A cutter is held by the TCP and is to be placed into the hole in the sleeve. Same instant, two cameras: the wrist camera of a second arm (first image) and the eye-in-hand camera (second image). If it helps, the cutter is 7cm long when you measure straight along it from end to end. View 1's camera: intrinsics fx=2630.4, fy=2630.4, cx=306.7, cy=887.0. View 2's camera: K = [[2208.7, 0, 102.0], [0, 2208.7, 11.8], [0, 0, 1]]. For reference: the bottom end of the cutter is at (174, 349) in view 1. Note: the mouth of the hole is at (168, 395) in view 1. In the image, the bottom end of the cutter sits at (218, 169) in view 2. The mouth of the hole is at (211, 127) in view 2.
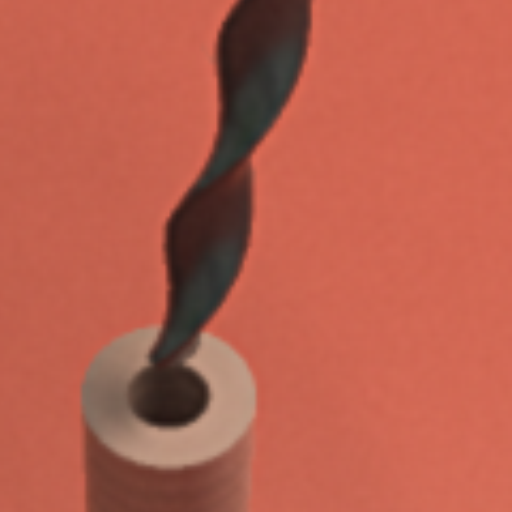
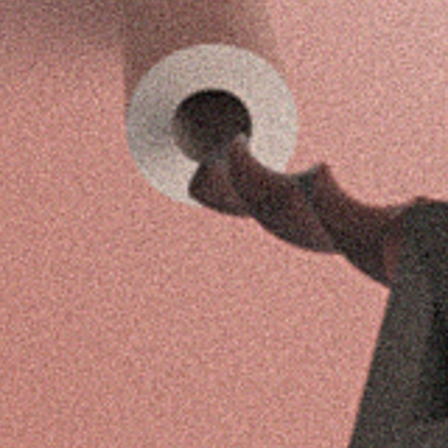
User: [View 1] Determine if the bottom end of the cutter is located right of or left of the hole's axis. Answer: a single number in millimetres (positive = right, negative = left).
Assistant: 0.4
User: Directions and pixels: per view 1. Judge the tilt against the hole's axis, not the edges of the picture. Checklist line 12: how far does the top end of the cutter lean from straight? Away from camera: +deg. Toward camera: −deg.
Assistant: 16°
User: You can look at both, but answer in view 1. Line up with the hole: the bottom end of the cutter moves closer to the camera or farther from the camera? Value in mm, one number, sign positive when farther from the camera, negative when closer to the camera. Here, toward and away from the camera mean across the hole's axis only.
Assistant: 1.0
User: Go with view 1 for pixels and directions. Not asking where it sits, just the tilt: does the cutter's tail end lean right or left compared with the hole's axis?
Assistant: Right
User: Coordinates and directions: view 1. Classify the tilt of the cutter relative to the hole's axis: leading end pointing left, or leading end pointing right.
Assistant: Left
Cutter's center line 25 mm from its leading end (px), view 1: (253, 75)
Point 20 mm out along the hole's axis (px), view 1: (169, 233)
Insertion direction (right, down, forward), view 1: [-0.05, 0.45, 0.89]
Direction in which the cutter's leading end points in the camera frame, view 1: [-0.27, 0.66, 0.70]
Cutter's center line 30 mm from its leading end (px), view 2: (371, 227)
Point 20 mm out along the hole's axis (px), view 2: (225, 214)
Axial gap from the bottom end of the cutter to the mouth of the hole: 7.3 mm
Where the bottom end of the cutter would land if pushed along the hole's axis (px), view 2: (213, 139)
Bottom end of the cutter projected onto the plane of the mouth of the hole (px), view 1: (173, 404)
